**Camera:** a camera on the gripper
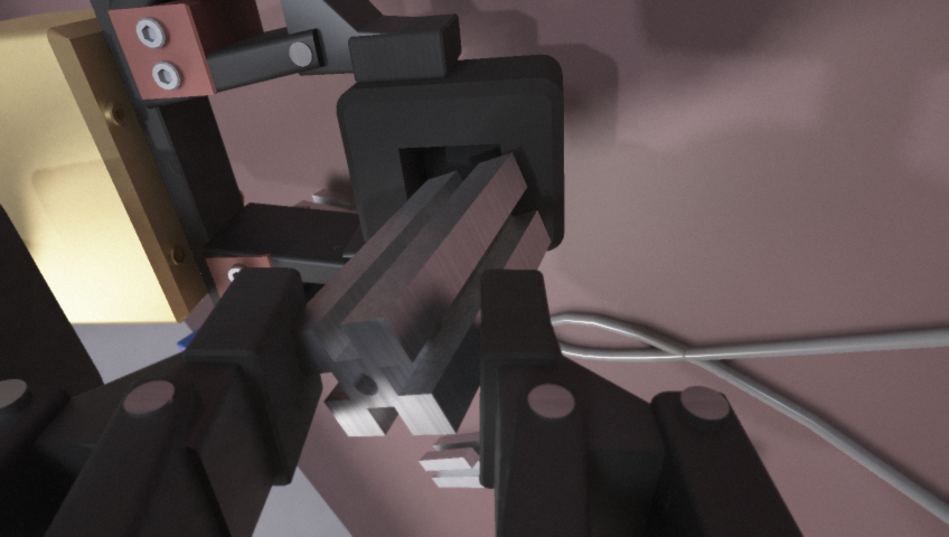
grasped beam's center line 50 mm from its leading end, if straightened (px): [449, 381]
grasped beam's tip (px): [488, 210]
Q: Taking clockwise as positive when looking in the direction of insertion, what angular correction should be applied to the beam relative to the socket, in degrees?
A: 21°
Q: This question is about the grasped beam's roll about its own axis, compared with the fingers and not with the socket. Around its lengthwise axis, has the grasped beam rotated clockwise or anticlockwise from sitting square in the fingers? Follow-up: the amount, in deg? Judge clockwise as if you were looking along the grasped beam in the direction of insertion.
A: anticlockwise, 27 deg
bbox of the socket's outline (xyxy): [398, 143, 506, 238]
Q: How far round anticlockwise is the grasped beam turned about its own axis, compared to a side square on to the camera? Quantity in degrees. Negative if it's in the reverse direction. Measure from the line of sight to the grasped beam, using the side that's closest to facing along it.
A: -34
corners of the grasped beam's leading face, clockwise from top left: [427, 179], [512, 152], [551, 241], [468, 259]
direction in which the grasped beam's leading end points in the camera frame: [0.36, -0.55, 0.75]
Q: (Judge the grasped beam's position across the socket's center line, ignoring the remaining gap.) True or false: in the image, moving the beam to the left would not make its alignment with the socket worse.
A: True
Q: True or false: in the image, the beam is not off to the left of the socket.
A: True
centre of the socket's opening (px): [454, 193]
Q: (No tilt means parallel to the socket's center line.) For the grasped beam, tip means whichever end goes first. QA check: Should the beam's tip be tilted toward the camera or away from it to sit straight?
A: The tip should be tilted 7° away from the camera.
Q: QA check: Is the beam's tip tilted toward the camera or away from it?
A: The tip is tilted 7° toward the camera.
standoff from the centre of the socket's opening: 3.3 mm
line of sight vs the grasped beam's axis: 35 deg
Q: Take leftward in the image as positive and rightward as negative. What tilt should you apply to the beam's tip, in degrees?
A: 13°
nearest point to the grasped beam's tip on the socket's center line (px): [452, 200]
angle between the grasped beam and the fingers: 21 deg
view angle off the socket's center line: 26 deg
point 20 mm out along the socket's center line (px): [437, 240]
